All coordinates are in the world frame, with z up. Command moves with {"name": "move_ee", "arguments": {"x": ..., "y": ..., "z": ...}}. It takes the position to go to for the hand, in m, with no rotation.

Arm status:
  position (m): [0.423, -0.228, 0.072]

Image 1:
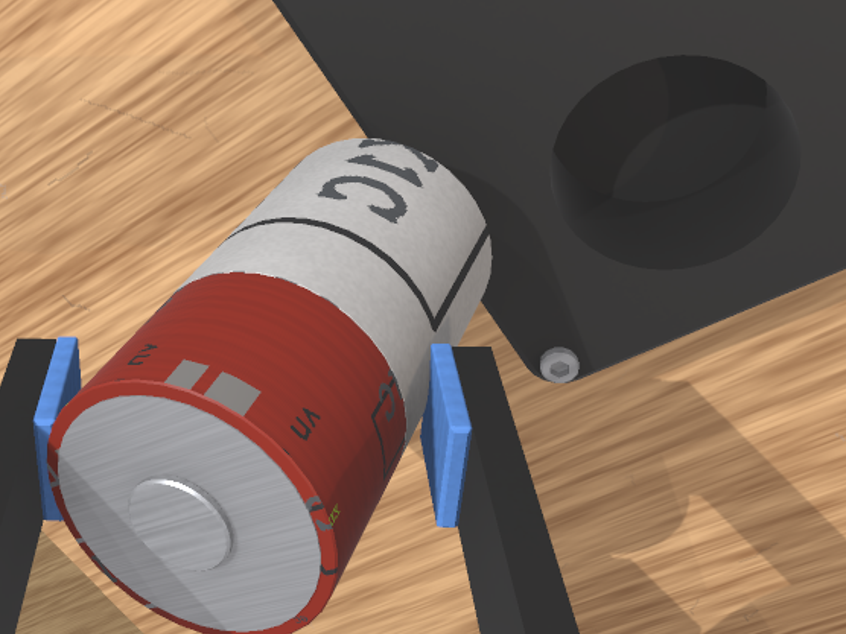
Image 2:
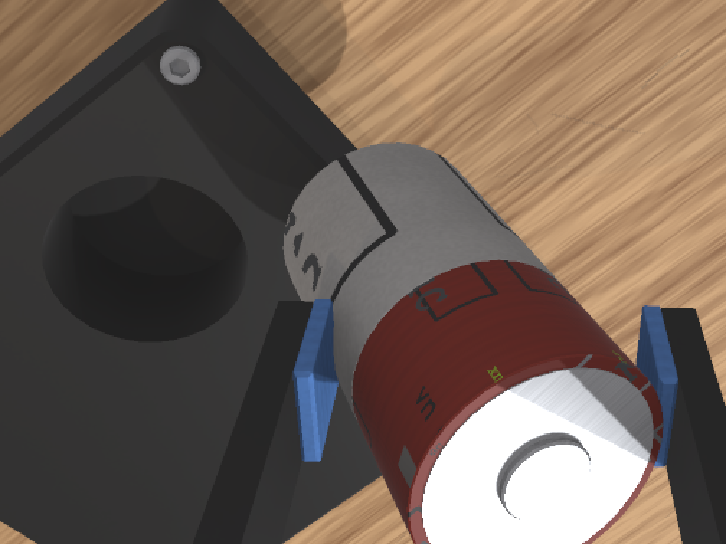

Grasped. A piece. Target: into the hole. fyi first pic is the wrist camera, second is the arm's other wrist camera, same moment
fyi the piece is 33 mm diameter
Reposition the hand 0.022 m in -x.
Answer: {"name": "move_ee", "arguments": {"x": 0.401, "y": -0.228, "z": 0.072}}

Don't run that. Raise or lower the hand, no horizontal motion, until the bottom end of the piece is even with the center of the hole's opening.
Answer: {"name": "move_ee", "arguments": {"x": 0.423, "y": -0.228, "z": 0.059}}
